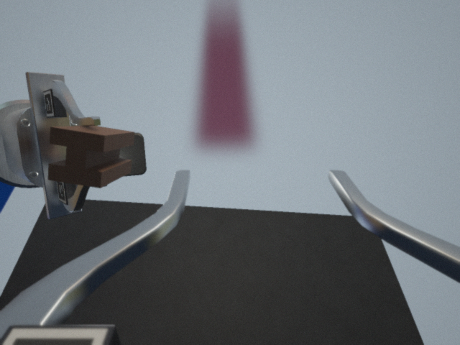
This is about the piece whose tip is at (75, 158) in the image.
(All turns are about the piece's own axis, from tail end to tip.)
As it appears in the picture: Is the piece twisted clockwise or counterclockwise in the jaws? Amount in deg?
Clockwise, 11°

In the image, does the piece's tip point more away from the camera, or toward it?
Toward
